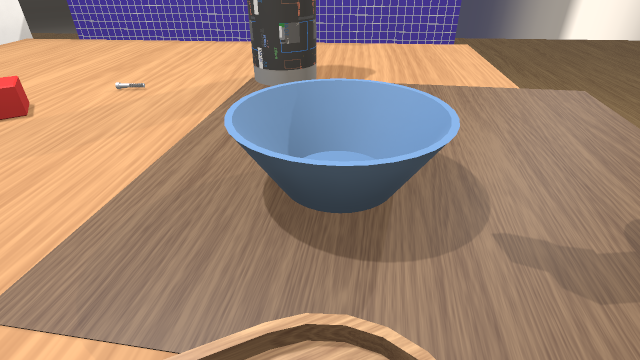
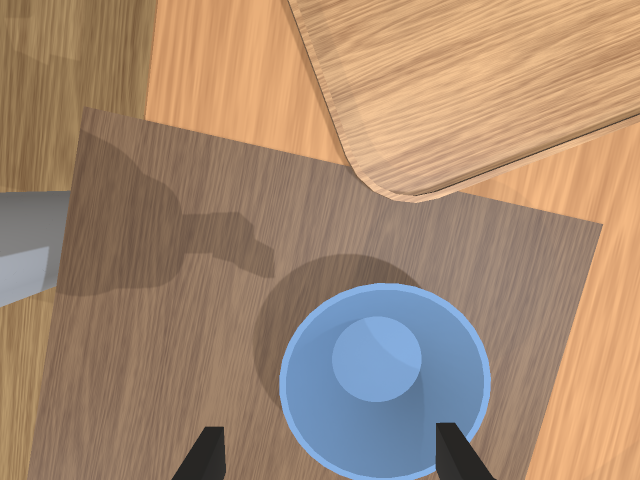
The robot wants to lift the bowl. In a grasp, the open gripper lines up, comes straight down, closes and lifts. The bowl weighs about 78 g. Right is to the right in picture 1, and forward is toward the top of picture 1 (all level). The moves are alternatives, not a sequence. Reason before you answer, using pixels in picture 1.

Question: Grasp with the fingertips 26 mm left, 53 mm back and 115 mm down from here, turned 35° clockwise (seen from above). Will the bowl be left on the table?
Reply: Open fingertips: [289, 214] and [468, 280]
Their height above the table: 24 mm
Way in: clear.
Between the pads: nothing. They close 5 mm to the side of it.
Answer: Yes.

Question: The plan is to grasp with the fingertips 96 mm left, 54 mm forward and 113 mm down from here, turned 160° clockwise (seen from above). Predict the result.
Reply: Open fingertips: [169, 126] and [278, 108]
Their height above the table: 26 mm
Way in: a finger hits the bowl at [284, 84].
Answer: A finger hits the bowl on the way in.
